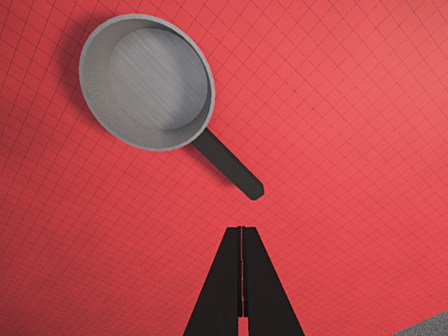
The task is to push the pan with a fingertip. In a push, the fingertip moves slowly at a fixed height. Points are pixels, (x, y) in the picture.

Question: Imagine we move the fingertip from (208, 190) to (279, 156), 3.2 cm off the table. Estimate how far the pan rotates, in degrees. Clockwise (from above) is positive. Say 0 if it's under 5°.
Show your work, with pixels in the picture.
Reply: In the picture, it goes mostly right.
The center of mass is at (162, 92). Projected to the push's height, it's at (158, 96).
The push's line passes below the center of mass.
Pushing right, below the center of mass, turns it counterclockwise.
Answer: -27
